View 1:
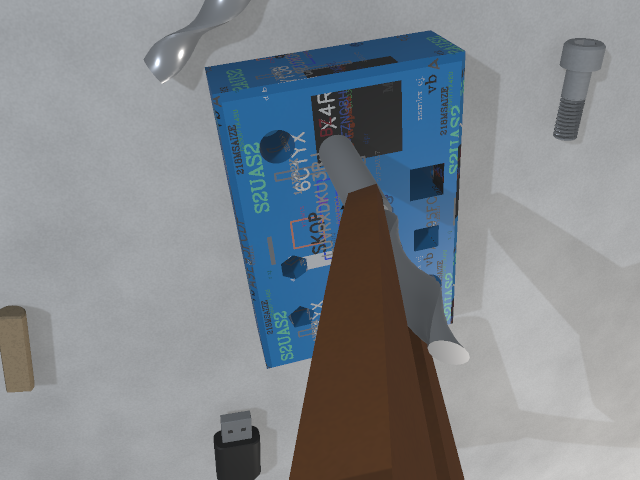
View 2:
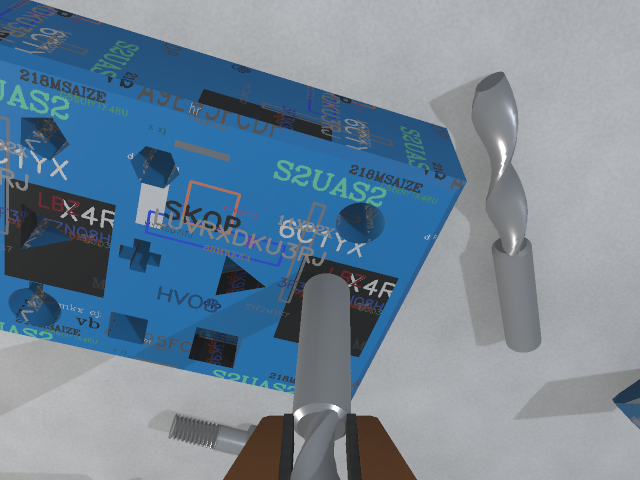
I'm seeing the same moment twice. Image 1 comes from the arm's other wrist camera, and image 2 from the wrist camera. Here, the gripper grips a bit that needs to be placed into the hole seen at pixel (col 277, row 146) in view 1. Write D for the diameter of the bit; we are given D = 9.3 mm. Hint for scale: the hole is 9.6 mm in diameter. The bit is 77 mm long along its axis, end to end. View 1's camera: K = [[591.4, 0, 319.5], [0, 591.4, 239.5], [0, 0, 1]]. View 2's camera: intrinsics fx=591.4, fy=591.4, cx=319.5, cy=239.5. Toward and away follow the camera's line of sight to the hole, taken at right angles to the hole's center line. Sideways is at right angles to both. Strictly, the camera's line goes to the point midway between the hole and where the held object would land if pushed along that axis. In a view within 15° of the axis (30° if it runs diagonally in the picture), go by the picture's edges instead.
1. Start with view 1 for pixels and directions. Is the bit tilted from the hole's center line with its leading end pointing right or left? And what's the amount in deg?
Right, 2°
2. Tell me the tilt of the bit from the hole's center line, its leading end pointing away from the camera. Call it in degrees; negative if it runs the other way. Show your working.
If it were straight, the bit would be seen about 28° from end-on
It's seen about 29° from end-on
Its back end leans 29 - 28 = 1° away from the camera, so its leading end points towards the camera
Final answer: -1
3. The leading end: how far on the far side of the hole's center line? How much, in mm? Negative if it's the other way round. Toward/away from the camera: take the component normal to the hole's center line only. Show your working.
View 1: leading end at (335, 149), hole at (277, 146)
View 2: leading end at (326, 289), hole at (360, 223)
Let g be the gap along the axis, d the offset away from view 1's camera, and s the offset to the right in view 1
s ≈ 13.1 mm
In view 1 it looks 6.9 mm out along the axis: 0.43 g + 0.9 d - 0.09 s = 6.9
In view 2 it looks 12.7 mm out along the axis: 0.56 g - 0.04 d + 0.83 s = 12.7
Solving: g = 3.8 mm, d = 7.2 mm
Final answer: 7.2
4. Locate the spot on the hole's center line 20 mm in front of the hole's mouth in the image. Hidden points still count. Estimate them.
(292, 180)
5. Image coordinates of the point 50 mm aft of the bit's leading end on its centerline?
(396, 258)
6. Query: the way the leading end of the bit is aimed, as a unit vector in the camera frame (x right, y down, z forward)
[-0.22, -0.55, 0.80]
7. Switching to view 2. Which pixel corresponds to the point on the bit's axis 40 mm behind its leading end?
(319, 458)
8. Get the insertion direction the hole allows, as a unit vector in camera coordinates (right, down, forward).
[0.01, -0.58, 0.82]
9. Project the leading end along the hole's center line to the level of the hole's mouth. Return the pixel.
(326, 277)
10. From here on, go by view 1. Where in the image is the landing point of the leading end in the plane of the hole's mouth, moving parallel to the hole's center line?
(331, 144)
